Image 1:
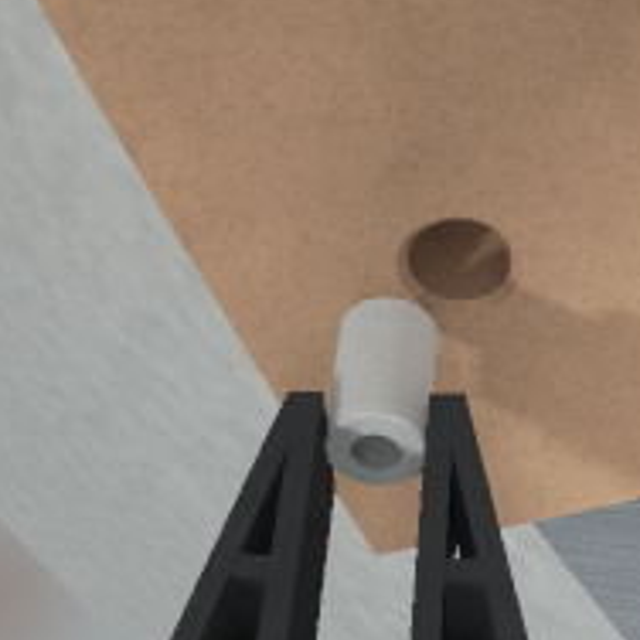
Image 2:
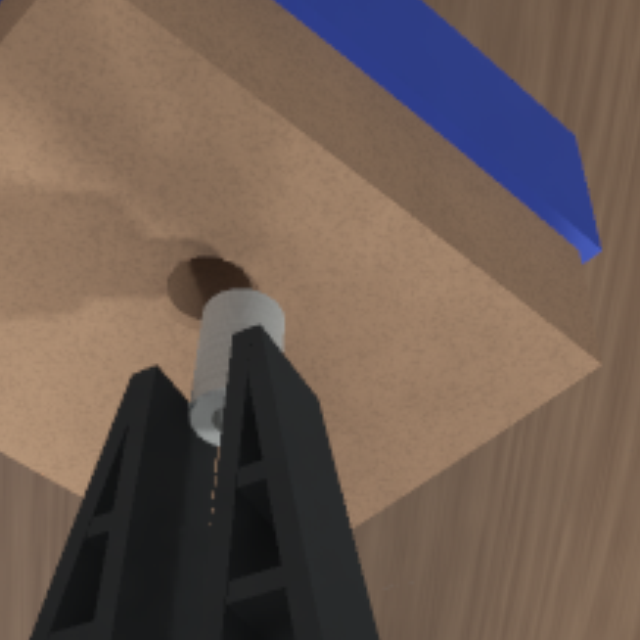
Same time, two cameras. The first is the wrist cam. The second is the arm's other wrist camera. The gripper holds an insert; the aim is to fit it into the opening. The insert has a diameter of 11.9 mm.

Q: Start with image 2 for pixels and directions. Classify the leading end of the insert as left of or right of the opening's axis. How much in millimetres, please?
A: 6 mm right
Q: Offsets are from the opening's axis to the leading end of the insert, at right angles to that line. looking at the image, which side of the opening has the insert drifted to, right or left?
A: right
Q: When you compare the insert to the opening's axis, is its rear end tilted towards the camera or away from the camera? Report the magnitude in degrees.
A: 0 degrees
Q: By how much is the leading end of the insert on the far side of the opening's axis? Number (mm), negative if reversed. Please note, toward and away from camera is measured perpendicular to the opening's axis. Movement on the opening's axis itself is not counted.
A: -6
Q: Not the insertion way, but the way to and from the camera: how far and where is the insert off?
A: 6 mm too close to the camera
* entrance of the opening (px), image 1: [459, 266]
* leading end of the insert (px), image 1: [388, 334]
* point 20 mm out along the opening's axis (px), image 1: [452, 375]
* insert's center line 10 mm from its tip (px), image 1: [382, 392]
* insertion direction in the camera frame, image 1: [0.00, -0.70, 0.72]
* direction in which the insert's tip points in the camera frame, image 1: [0.00, -0.70, 0.71]
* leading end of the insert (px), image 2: [243, 319]
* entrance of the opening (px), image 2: [208, 295]
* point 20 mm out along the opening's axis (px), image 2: [196, 389]
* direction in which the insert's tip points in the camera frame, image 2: [0.01, -0.69, 0.72]
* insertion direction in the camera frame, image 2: [0.00, -0.70, 0.72]
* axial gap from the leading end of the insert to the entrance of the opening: 11 mm
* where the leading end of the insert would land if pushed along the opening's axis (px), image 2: [248, 269]
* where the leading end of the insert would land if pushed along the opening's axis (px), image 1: [395, 276]
